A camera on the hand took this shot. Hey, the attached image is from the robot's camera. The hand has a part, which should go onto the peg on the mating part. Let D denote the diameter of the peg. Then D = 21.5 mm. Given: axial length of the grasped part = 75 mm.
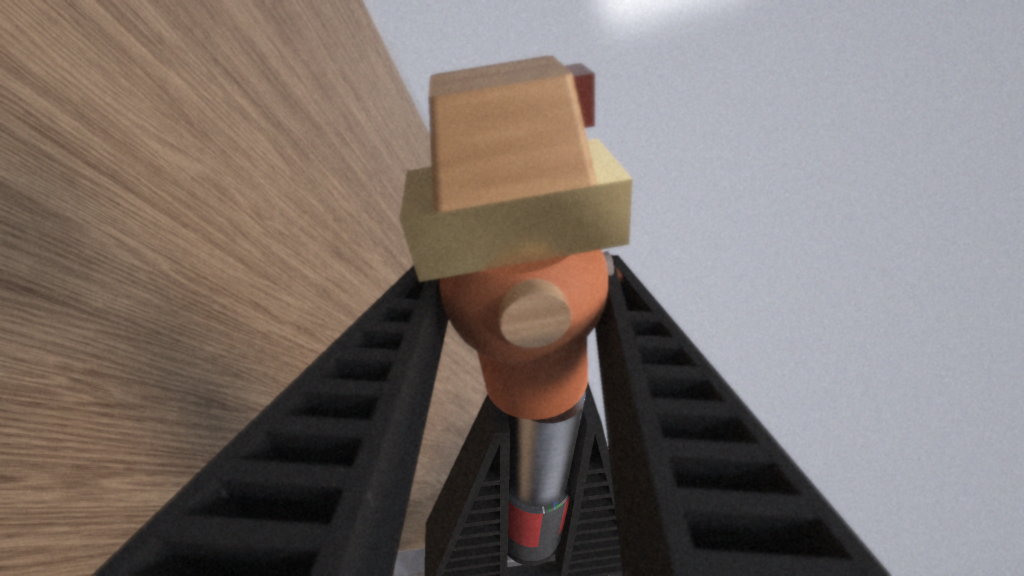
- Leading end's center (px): (536, 376)
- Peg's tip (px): (546, 389)
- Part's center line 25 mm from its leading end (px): (526, 305)
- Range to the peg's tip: 12.4 cm
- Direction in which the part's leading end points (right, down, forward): [0.12, 0.78, 0.61]
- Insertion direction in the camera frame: [-0.02, 0.78, 0.62]
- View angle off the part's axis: 40 degrees
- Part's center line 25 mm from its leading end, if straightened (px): (542, 305)
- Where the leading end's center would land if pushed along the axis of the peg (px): (534, 389)
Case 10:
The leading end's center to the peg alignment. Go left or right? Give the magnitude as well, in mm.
3 mm right
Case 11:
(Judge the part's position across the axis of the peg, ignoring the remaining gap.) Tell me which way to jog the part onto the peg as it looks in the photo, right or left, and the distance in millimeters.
Right, 3 millimeters
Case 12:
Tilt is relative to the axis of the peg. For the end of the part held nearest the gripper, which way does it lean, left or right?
left
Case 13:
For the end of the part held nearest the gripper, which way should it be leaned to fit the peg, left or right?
right
